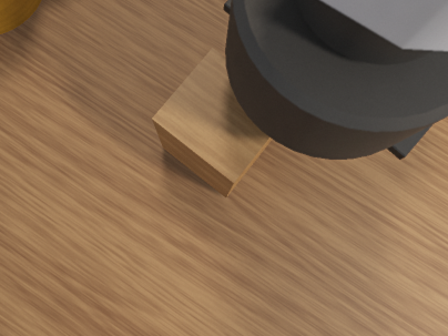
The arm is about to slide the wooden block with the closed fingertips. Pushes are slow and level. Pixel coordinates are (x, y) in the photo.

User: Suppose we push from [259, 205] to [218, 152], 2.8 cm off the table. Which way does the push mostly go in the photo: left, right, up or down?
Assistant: up

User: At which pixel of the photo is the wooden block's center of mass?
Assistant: [219, 130]

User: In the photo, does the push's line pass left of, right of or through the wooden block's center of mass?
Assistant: Left of it

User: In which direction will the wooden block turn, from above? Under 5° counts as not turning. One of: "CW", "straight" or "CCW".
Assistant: CW
